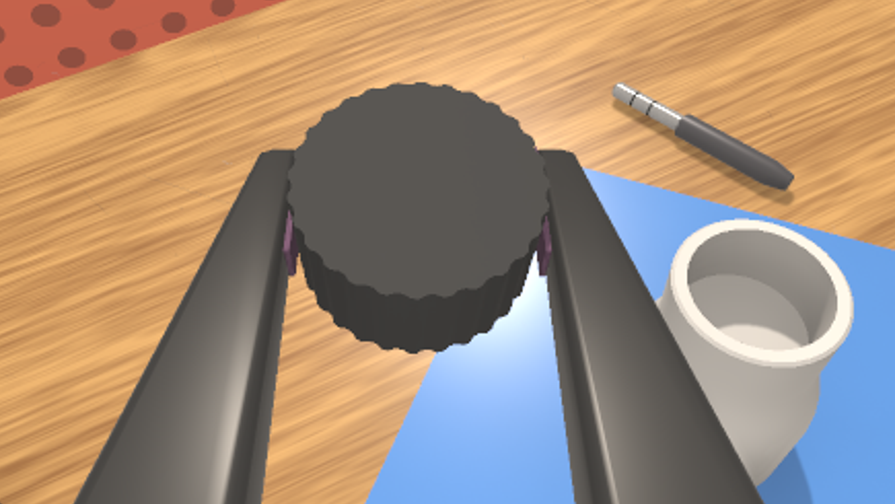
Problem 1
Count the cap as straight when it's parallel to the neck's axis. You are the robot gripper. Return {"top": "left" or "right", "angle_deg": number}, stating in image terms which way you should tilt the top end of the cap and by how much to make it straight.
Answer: {"top": "left", "angle_deg": 8.3}

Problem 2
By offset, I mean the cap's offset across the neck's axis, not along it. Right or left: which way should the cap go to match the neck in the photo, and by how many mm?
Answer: Right, 58.5 mm

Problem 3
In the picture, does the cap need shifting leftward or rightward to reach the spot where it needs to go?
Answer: It needs shifting rightward.

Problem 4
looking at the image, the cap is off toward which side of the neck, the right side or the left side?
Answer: the left side

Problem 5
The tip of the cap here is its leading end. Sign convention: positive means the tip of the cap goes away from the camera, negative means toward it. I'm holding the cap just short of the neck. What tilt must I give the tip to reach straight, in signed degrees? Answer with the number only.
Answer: -2.4
